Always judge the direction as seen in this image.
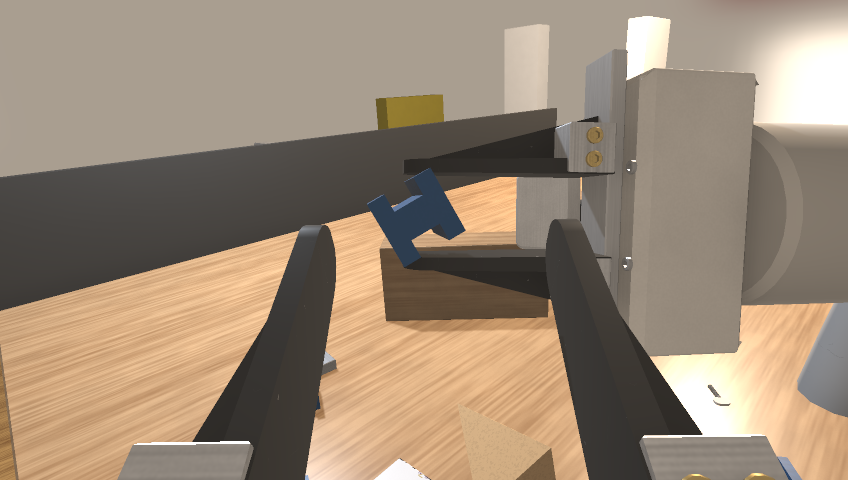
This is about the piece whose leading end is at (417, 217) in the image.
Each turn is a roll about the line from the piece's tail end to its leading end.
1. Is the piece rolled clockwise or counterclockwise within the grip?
counterclockwise
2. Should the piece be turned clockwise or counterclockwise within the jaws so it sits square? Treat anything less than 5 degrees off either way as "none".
clockwise
